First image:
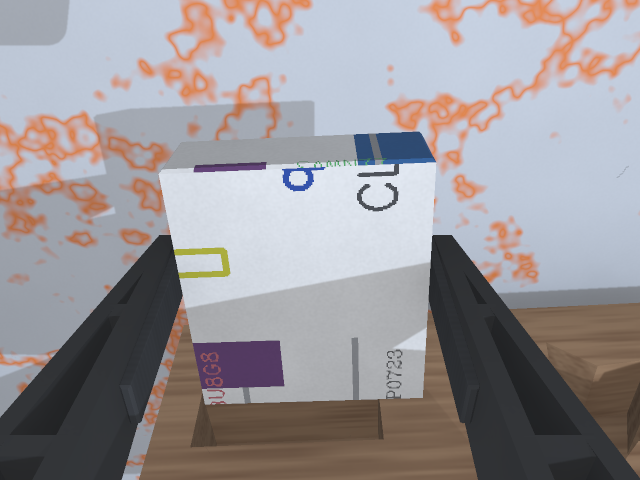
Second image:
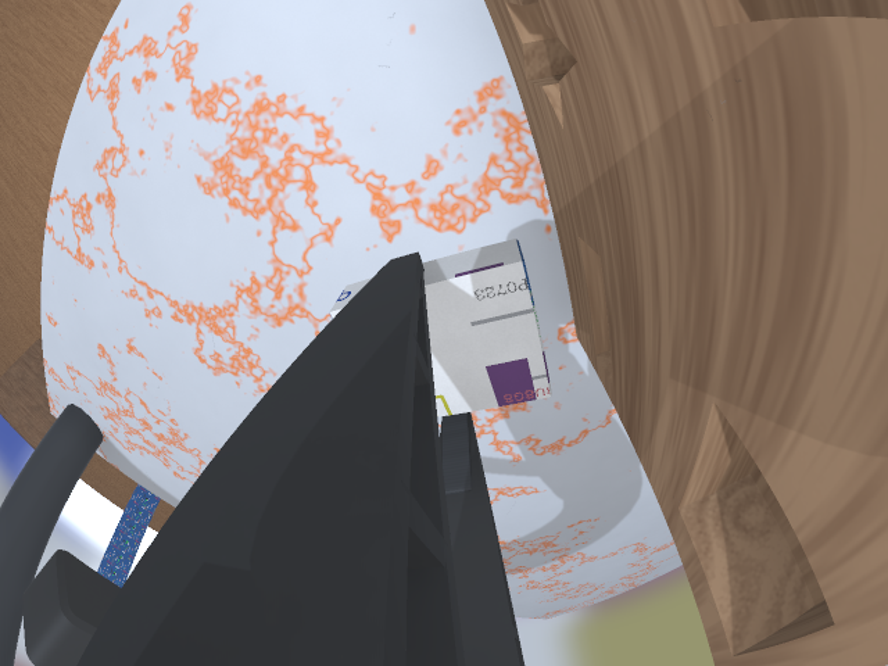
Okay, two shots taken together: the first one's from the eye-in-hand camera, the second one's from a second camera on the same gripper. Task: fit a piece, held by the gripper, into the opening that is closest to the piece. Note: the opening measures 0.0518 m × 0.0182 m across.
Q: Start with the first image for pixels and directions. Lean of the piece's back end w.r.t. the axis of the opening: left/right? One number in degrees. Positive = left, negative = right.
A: -2
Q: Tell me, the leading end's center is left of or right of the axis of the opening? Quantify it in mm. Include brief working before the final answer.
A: Leading end at (313, 377), opening at (288, 414)
Gap along the axis ≈ 22.4 mm
Pushed straight in, it lands at (319, 433)
Its miss has a component of 29.2 px right
Scale that way ≈ 3.65 px/mm
Offset = 29.2 / 3.65 = 8.0 mm
Answer: right, 8.0 mm
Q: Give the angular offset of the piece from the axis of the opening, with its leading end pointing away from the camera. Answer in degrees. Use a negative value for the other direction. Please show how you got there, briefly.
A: Leading end at (313, 377)
50 mm back along its center line: (301, 190)
If it were straight, that would be at (295, 204)
The difference has a component of 13.7 px away from the camera
At about 2.56 px/mm, that's 13.7 / 2.56 = 5.4 mm
Its back end leans asin(5.4 / 50) = 6° that way, so its leading end points toward the camera
Answer: -6
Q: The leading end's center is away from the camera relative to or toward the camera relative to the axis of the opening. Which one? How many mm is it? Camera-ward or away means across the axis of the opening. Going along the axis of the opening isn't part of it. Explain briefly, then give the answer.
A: The first image: leading end at (313, 377), opening at (288, 414)
The second image: leading end at (537, 321), opening at (598, 314)
Let g be the gap along the axis, d the offset away from the first image's camera, and s the offset to the right in the first image
s ≈ 8.0 mm
In the first image it looks 7.5 mm out along the axis: 0.61 g + 0.79 d - 0.03 s = 7.5
In the second image it looks 18.9 mm out along the axis: 0.97 g + 0.23 d - 0.12 s = 18.9
Solving: g = 22.2 mm, d = -7.4 mm
Answer: toward, 7.4 mm
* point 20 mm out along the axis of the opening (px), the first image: (280, 365)
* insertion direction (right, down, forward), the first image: [0.07, 0.82, 0.57]
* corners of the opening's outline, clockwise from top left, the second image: (578, 236), (600, 256), (612, 383), (595, 354)
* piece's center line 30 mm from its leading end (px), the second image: (446, 341)
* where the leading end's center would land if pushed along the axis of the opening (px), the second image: (603, 301)
